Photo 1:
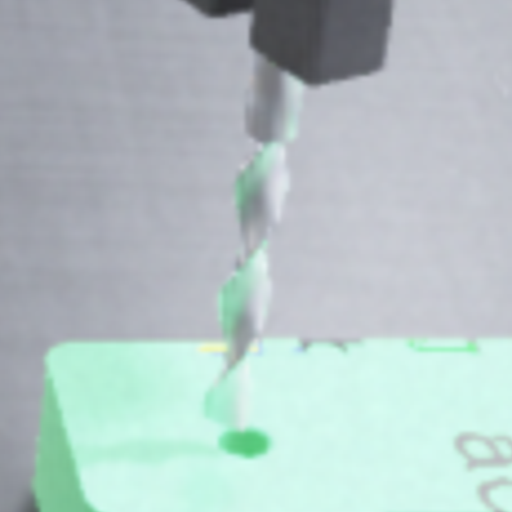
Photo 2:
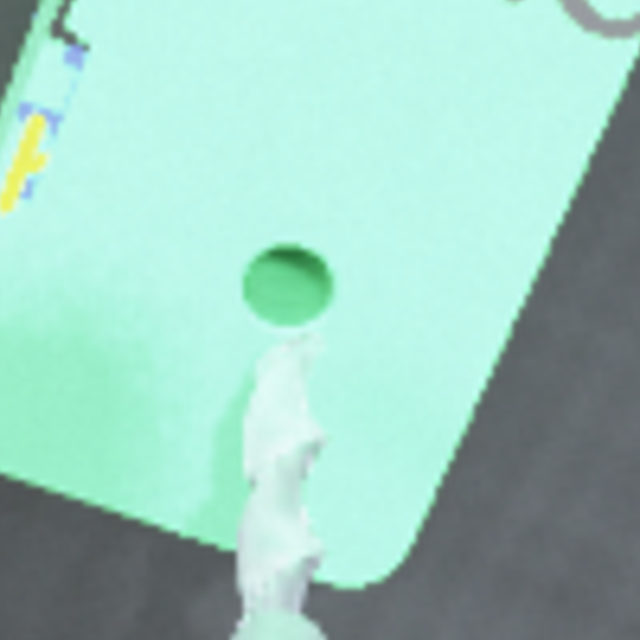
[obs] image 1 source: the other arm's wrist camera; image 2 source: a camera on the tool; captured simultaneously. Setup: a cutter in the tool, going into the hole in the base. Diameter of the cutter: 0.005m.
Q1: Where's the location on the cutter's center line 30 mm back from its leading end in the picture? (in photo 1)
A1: (265, 154)
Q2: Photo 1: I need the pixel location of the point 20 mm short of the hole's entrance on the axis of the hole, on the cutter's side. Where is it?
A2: (271, 270)
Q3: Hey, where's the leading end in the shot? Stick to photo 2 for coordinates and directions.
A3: (288, 358)
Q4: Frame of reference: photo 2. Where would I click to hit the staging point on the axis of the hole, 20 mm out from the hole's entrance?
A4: (282, 451)
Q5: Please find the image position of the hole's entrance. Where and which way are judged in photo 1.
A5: (244, 440)
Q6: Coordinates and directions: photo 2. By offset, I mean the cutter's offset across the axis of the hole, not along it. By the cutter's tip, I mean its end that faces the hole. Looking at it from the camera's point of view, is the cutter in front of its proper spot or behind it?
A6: behind
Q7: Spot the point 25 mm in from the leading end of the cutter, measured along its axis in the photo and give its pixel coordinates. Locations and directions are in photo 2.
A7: (281, 576)
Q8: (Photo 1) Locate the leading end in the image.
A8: (224, 419)
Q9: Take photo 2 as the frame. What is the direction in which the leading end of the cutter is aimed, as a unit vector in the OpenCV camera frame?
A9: [0.01, -0.43, 0.90]
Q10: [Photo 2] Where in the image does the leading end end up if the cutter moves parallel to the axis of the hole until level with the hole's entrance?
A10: (289, 333)
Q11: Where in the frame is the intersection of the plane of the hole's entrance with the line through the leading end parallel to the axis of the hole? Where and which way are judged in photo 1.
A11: (220, 447)
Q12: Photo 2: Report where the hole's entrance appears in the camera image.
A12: (287, 289)
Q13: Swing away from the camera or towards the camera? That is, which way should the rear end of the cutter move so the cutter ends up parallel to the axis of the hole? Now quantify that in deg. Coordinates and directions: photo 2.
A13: 0 degrees
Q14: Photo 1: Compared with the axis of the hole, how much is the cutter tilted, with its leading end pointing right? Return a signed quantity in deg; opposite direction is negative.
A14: 0
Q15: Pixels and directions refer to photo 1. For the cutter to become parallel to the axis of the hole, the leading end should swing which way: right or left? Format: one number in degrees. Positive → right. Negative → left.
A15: 0
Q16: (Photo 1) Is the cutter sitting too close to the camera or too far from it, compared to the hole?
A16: Too close
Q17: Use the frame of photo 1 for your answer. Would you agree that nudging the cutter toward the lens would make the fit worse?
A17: Yes
